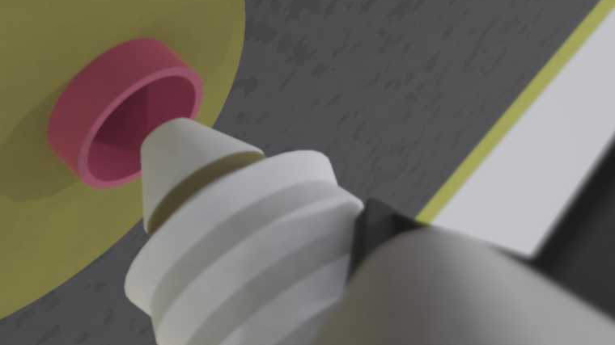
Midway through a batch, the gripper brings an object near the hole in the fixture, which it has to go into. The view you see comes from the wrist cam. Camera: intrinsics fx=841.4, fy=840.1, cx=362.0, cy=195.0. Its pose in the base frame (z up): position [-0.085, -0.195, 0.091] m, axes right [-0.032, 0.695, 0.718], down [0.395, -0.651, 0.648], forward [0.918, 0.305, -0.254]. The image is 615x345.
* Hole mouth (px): (143, 129)
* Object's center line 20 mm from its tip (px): (225, 221)
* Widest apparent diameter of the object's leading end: 60 px
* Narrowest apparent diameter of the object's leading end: 28 px
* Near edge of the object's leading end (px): (157, 128)
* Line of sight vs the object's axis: 62°
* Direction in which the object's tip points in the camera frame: [-0.59, -0.75, 0.30]
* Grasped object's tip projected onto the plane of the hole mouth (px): (135, 108)
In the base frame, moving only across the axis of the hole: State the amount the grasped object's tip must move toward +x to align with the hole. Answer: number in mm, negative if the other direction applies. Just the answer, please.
8.3
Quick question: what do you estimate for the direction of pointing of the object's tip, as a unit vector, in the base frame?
[0.00, 0.17, -0.98]
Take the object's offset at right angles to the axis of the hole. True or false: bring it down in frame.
True
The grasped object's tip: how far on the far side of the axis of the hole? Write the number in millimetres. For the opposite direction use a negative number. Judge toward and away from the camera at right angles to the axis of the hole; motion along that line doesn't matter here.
-8.0
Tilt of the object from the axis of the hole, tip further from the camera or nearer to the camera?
Further
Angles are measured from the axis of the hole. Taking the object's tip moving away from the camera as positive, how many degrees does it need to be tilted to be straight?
-2°
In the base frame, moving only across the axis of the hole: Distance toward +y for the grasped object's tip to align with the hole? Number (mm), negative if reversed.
-0.3
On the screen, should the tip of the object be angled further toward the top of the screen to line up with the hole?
No
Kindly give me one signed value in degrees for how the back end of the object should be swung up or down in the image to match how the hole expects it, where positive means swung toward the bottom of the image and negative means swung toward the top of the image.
-10°
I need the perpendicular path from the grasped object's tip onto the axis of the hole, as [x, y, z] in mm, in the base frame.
[8.3, -0.3, 0.0]
